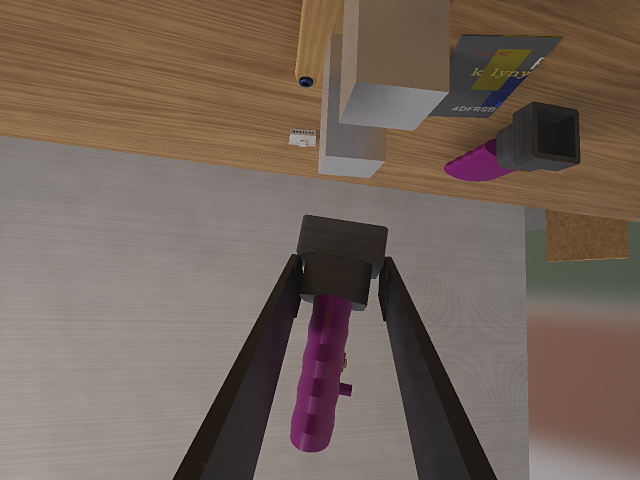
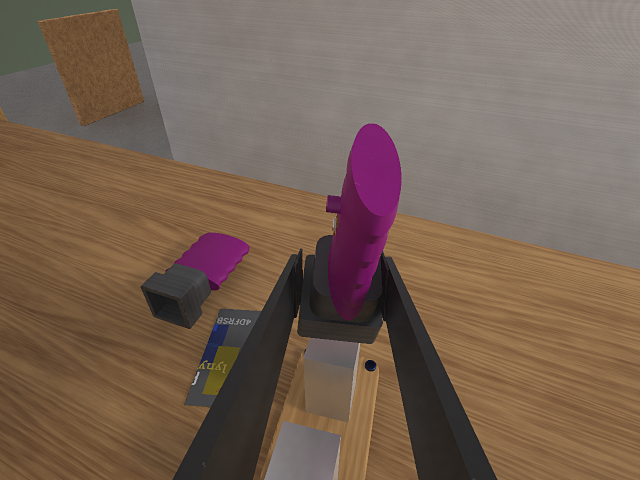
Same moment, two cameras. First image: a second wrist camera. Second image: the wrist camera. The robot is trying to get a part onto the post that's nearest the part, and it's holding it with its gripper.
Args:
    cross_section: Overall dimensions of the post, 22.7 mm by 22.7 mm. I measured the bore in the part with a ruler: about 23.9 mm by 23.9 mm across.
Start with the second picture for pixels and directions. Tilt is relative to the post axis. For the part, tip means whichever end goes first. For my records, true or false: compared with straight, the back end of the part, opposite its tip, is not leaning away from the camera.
True
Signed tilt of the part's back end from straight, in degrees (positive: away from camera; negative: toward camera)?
-9°
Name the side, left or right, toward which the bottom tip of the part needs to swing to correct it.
right
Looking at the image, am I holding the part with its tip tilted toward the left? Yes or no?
Yes
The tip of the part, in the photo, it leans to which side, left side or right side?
left
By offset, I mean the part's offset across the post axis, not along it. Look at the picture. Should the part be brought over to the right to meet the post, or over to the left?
left
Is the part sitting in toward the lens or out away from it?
in
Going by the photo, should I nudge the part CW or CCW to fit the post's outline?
Nudge it 11° CW.
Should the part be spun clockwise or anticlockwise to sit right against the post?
clockwise
